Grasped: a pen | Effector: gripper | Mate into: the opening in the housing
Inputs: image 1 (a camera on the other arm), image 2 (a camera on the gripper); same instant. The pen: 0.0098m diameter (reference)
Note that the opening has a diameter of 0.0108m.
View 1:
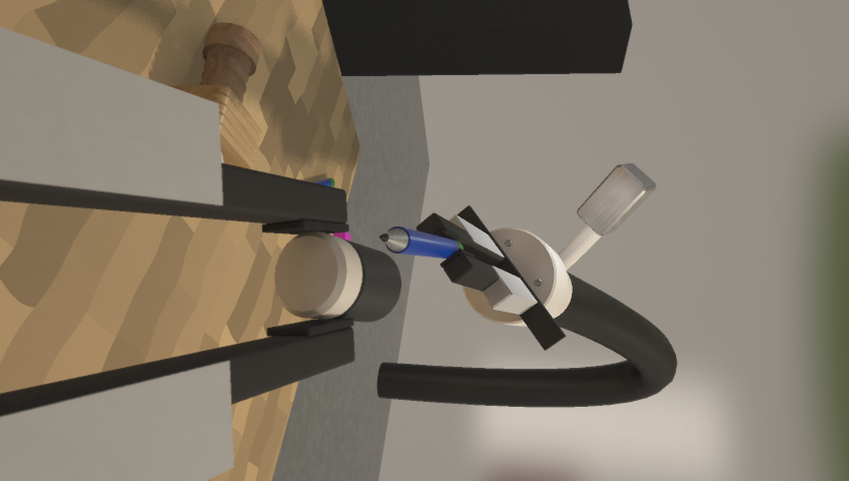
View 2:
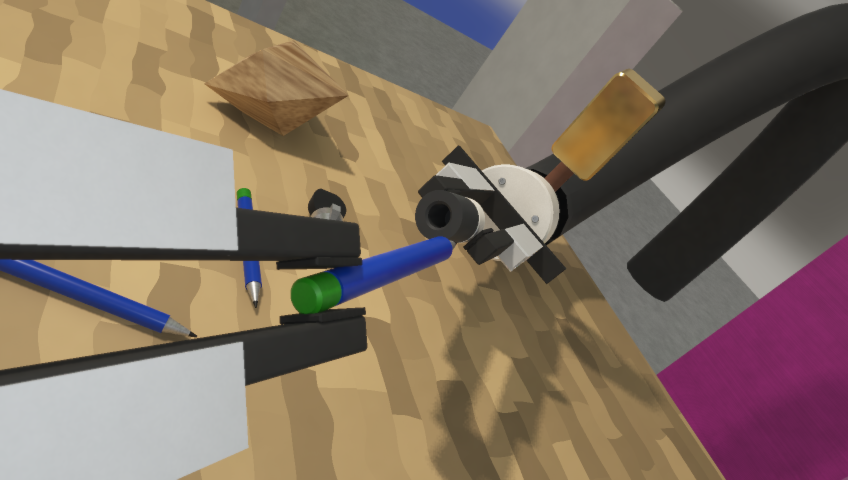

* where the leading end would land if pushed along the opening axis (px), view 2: (461, 243)
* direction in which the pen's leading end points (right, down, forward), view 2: [0.43, -0.13, 0.90]
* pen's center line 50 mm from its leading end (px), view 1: (424, 244)
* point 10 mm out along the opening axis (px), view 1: (383, 288)
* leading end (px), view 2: (455, 243)

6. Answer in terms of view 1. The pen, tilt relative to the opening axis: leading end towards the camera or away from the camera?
towards

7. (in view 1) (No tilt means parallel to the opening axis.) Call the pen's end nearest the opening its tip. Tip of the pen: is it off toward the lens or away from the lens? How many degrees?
Toward the lens, 8°
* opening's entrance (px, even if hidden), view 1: (368, 285)

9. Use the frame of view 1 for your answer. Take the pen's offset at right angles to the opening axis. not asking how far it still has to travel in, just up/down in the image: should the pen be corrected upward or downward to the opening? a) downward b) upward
a

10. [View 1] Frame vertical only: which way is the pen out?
Toward the top
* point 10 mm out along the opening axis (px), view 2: (429, 213)
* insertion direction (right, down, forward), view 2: [0.42, 0.03, 0.91]

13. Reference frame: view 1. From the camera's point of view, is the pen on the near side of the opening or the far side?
The far side.
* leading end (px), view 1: (380, 236)

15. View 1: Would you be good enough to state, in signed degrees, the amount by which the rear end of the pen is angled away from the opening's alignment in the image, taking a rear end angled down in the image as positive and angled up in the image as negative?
-5°

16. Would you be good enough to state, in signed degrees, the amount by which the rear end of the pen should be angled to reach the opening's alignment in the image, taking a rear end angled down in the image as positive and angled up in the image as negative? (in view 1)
+5°
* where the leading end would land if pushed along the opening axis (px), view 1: (370, 233)
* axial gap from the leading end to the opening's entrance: 7 mm
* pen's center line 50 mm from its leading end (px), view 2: (402, 262)
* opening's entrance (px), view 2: (438, 215)

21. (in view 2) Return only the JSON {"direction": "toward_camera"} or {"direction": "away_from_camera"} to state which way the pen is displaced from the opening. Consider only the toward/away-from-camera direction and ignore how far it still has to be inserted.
{"direction": "toward_camera"}
